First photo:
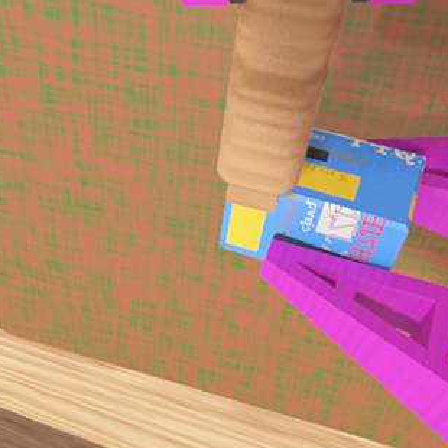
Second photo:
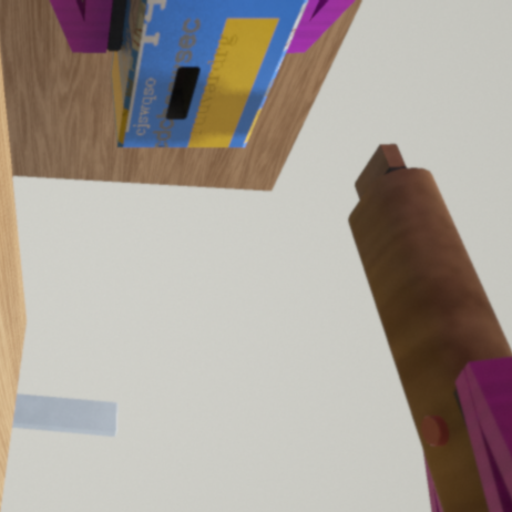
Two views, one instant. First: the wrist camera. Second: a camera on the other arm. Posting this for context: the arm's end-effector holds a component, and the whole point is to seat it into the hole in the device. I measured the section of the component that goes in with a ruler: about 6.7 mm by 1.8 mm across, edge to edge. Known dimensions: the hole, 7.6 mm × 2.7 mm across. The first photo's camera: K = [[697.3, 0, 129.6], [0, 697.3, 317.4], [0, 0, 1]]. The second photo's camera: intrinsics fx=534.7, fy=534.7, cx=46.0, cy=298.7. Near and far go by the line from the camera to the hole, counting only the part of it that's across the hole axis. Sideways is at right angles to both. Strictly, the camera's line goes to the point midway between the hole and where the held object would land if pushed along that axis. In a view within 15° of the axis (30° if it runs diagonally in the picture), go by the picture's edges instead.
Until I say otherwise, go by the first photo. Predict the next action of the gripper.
Twist the component 3° clockwise, as seen from its tail end. Shift the component 5.7 mm right and 21.7 mm to the far side. Then push it straight in.

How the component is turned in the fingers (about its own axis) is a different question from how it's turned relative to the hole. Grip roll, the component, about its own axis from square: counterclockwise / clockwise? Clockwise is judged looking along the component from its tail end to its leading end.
Clockwise

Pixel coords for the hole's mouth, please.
(304, 150)

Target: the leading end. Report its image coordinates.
(251, 203)

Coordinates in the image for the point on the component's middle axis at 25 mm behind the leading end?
(286, 32)

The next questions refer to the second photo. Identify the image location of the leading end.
(373, 164)

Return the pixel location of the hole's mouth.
(182, 94)

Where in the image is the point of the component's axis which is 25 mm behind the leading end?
(449, 361)

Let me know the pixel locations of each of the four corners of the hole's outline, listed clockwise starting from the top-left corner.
(177, 66), (201, 66), (186, 119), (164, 119)

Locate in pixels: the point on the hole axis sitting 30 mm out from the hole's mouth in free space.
(223, 317)

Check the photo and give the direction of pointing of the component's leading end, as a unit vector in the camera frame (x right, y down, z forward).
[0.02, -0.87, 0.50]

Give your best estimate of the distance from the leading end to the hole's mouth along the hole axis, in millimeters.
7.9 mm

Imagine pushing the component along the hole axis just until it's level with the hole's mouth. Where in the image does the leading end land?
(354, 117)

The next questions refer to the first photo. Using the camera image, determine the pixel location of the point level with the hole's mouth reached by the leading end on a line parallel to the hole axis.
(243, 242)
